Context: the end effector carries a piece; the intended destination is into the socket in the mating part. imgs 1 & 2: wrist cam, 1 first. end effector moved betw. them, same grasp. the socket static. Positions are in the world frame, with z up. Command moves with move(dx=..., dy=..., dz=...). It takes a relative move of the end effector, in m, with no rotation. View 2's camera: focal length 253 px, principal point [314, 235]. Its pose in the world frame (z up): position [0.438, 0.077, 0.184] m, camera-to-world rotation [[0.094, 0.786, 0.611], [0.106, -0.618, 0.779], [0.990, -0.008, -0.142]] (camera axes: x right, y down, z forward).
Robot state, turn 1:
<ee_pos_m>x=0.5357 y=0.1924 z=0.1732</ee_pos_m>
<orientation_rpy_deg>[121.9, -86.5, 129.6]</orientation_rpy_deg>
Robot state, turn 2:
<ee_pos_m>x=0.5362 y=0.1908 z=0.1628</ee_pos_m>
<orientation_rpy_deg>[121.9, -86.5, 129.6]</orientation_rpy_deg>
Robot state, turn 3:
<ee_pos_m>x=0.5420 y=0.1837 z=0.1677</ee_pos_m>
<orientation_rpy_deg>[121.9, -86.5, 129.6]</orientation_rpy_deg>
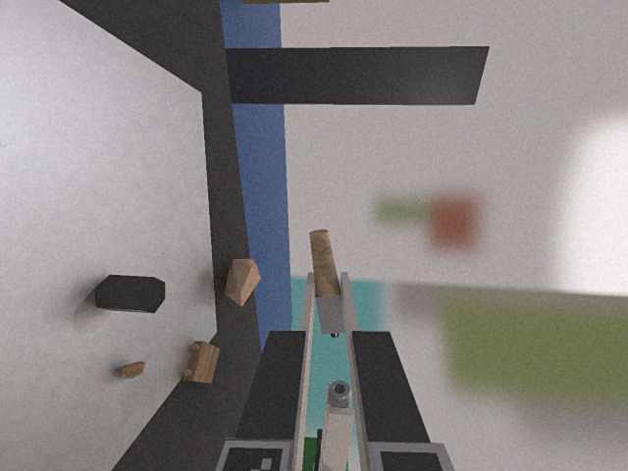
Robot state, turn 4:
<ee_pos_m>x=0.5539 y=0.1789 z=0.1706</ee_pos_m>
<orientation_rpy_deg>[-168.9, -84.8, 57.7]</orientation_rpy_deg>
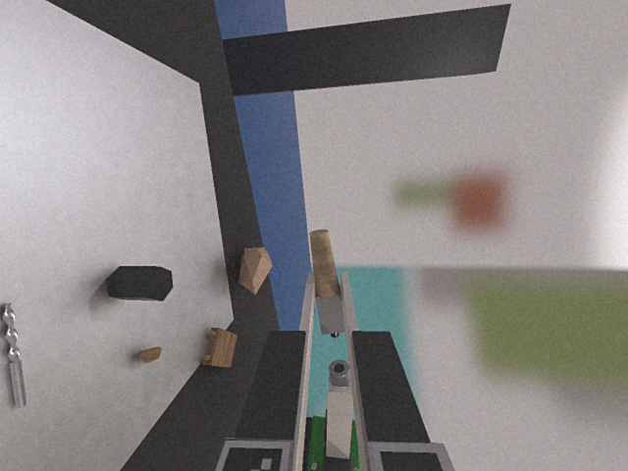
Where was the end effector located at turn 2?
x=0.5362 y=0.1908 z=0.1628
